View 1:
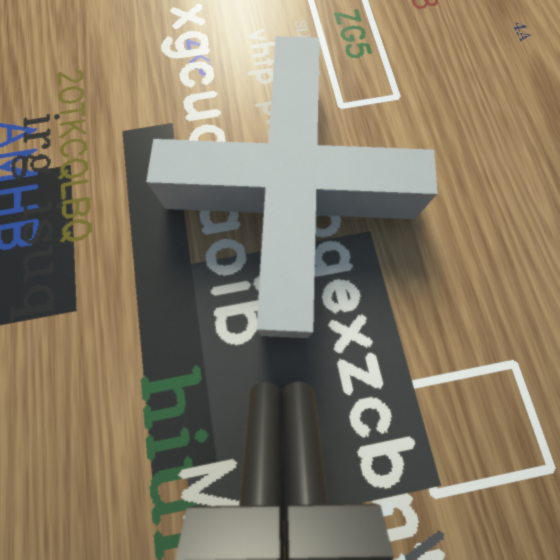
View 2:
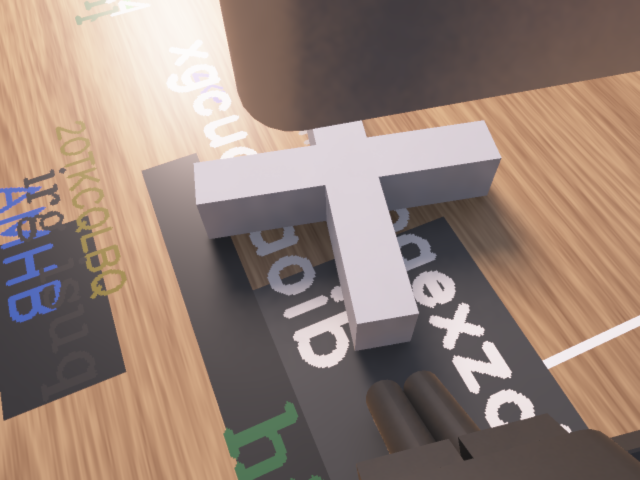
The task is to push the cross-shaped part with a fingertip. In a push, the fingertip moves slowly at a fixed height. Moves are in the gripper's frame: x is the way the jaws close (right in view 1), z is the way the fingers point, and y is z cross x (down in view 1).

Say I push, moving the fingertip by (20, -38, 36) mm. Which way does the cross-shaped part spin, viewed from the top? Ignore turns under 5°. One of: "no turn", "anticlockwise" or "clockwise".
anticlockwise

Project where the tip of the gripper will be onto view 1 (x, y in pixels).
(328, 257)

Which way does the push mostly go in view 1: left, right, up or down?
up
